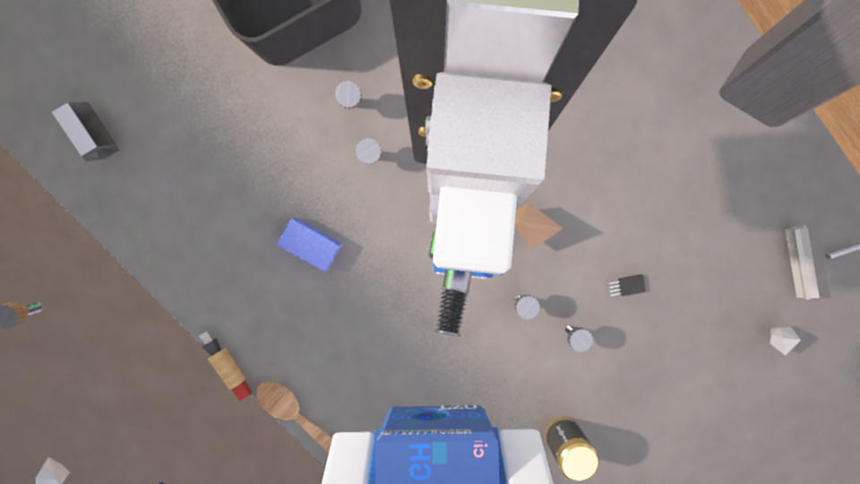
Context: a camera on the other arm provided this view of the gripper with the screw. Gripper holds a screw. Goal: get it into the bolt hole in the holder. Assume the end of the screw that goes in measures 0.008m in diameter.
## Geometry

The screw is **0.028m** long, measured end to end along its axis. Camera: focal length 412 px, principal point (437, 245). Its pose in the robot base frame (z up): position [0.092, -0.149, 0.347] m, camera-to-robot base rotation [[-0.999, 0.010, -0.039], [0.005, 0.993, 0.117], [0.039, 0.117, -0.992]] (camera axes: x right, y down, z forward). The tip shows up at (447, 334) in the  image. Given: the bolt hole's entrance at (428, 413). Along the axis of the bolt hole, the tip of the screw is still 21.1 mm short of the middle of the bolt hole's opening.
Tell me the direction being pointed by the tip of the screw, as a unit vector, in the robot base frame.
[0.20, 0.92, 0.33]
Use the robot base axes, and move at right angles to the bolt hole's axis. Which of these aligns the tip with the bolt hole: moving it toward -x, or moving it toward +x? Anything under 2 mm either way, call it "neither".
+x
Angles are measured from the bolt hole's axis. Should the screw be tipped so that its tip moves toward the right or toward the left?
Its tip should move toward the right.
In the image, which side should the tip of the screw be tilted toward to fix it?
Right
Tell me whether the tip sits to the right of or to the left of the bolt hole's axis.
right
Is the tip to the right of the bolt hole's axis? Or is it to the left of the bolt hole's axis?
right
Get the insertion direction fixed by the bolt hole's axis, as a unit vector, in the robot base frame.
[0.00, 0.97, 0.23]
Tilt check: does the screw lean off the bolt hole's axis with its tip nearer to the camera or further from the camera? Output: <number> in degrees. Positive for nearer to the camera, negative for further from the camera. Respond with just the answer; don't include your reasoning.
7
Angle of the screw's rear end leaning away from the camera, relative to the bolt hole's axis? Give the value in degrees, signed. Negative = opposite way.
7
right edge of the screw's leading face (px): (461, 337)
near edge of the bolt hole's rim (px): (427, 419)
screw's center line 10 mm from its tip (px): (453, 299)
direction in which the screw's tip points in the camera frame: [-0.19, 0.96, -0.23]
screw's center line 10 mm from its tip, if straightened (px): (446, 298)
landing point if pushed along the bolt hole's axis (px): (448, 413)
